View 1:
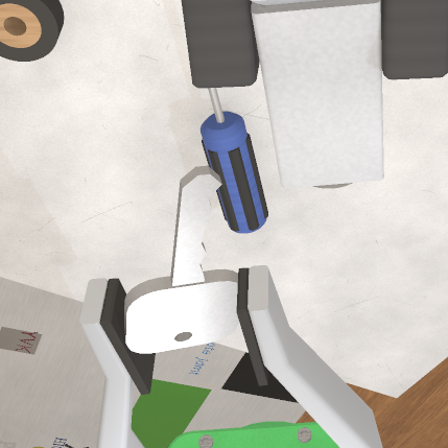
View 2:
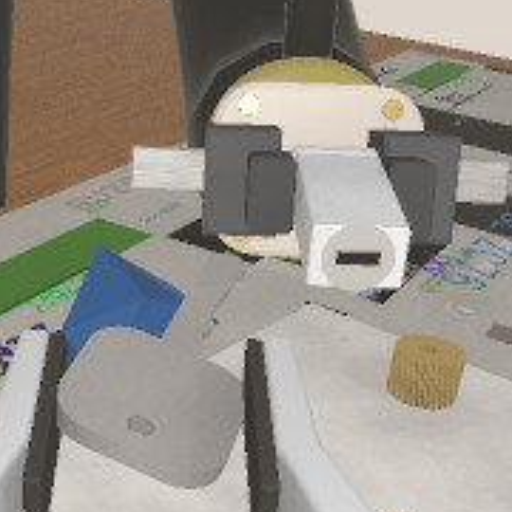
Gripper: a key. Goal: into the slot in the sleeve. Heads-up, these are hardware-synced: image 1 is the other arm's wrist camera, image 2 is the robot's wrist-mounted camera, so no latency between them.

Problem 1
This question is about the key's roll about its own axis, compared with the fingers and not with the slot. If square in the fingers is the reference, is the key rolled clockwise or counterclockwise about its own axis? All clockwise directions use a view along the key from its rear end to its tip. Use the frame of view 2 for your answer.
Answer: Clockwise
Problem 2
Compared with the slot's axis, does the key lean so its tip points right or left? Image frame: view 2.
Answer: Right
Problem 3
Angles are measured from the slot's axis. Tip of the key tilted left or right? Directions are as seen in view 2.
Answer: Right
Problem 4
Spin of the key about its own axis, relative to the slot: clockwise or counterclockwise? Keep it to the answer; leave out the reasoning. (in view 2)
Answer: Clockwise
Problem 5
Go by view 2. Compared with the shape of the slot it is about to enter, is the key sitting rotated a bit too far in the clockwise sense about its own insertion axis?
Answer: Yes
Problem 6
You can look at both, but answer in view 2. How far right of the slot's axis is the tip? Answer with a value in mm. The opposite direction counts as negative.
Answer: -21.7
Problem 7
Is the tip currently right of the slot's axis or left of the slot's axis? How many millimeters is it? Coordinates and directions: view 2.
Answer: Left, 21.7 mm
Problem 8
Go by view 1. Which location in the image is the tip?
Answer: (203,170)
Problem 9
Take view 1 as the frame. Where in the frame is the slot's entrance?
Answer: (330,160)
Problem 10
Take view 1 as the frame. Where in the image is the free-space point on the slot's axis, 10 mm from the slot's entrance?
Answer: (334,199)
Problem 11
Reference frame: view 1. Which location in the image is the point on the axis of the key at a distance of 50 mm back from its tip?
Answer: (183,323)
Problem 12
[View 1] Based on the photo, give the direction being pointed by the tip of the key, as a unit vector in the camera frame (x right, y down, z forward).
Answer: [0.21, -0.69, -0.69]
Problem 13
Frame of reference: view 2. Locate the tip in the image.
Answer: (231,259)
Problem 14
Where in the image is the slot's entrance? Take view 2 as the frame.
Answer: (358,258)
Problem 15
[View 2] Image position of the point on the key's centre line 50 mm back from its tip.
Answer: (144,420)
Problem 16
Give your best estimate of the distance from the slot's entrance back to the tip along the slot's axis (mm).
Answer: 0.5 mm
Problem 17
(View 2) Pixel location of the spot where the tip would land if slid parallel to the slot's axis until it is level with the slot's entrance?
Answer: (231,257)
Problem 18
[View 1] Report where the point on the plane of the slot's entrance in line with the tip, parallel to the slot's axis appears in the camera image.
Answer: (202,168)
